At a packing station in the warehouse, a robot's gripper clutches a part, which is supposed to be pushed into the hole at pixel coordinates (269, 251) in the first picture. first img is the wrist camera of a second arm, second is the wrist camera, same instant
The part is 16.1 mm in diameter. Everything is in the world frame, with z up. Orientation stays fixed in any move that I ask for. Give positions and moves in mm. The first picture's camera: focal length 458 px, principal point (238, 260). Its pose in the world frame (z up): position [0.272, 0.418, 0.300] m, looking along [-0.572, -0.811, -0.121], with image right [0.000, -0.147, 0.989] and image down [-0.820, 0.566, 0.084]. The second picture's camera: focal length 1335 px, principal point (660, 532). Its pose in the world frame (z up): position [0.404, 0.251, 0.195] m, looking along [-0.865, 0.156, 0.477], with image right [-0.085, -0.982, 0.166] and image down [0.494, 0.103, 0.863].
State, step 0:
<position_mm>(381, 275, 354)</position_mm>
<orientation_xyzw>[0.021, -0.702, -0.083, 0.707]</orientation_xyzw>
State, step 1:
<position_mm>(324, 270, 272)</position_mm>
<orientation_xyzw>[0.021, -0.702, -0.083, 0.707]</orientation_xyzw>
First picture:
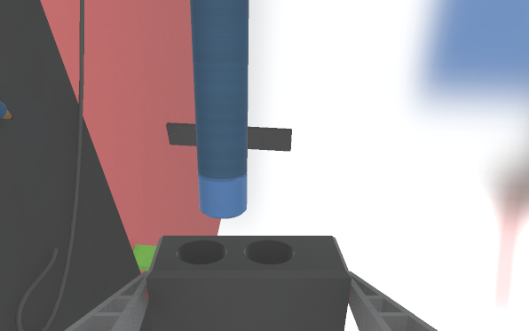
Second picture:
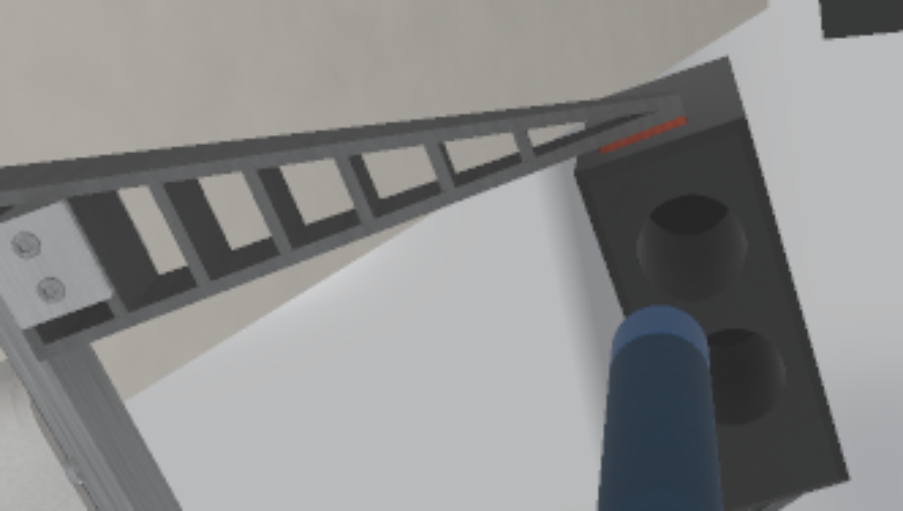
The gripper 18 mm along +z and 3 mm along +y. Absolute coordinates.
(324, 273, 290)
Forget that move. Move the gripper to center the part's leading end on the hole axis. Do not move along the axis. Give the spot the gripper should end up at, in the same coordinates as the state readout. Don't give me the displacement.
(323, 259, 287)
